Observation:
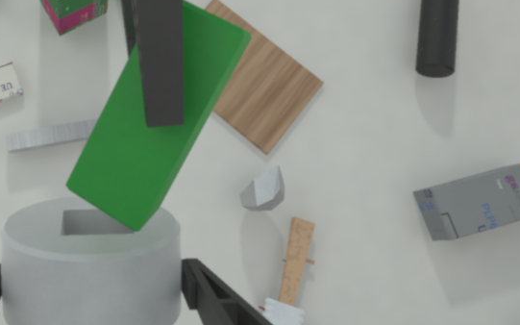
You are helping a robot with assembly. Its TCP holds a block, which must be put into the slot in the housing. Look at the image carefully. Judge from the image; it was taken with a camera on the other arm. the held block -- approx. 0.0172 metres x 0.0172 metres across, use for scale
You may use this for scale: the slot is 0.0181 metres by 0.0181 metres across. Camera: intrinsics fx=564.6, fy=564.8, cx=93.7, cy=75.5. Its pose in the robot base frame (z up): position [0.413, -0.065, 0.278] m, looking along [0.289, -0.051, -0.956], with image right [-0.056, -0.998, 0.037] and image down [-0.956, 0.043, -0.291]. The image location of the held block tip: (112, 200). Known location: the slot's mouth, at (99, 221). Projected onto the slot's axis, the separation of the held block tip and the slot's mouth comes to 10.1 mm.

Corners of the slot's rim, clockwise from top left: (63, 210), (133, 208), (140, 233), (60, 235)
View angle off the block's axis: 69 deg
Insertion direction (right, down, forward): [0.02, 1.00, 0.08]
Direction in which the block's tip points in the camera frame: [-0.43, 0.88, 0.19]
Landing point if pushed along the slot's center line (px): (113, 247)
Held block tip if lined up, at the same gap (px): (98, 180)
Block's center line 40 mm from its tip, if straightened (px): (108, 10)

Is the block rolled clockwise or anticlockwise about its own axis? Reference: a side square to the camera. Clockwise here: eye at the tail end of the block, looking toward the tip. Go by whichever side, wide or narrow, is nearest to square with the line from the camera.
Clockwise

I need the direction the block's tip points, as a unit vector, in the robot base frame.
[-0.76, 0.46, -0.46]

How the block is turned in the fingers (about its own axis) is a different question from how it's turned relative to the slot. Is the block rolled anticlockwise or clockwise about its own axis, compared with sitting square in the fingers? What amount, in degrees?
Clockwise, 19 deg

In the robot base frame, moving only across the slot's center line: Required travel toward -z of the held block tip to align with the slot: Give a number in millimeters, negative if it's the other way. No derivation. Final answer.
+15.6

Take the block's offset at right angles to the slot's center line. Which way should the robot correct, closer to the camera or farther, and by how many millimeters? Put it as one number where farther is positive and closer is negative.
+16.7 mm

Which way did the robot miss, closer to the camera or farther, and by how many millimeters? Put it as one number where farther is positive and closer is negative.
-16.7 mm

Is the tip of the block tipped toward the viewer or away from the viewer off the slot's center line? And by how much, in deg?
Away, 7 deg

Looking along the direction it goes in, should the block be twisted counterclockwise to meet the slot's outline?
Yes.

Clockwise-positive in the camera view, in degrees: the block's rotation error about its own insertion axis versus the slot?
21°

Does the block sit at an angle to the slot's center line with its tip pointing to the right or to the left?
Left

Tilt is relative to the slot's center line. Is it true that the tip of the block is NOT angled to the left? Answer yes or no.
no

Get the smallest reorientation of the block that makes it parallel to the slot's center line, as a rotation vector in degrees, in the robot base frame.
[-10, 9, 25]

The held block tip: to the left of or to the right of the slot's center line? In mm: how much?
Right, 3.0 mm

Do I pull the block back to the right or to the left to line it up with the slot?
left
